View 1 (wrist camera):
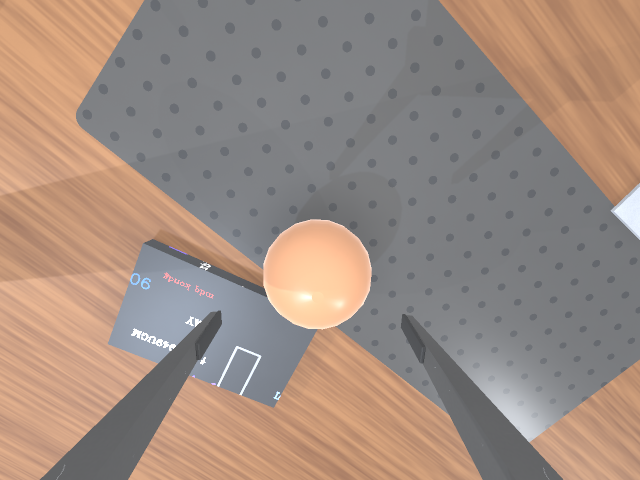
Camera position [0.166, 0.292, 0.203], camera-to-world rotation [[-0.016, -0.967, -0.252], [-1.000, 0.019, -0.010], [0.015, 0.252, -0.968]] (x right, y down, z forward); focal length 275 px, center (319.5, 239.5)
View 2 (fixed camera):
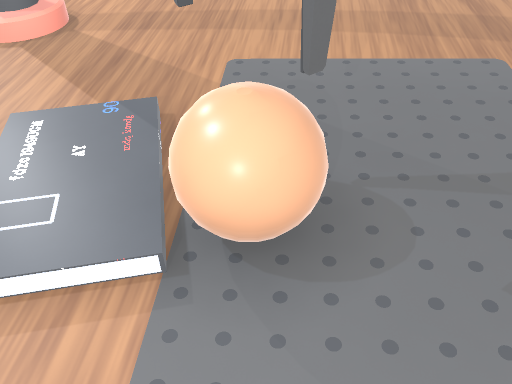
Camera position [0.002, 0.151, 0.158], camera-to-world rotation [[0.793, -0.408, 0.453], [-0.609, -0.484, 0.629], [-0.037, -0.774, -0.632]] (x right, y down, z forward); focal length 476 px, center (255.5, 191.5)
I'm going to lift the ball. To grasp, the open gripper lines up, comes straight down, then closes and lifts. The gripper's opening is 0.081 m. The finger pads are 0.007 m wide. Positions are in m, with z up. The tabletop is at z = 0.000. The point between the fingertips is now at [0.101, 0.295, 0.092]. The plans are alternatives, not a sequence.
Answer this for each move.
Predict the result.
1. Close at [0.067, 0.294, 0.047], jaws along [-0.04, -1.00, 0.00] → A finger catches its edge, and pushes it aside.
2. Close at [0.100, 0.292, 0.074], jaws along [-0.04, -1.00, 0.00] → The fingers miss it, and close on air.
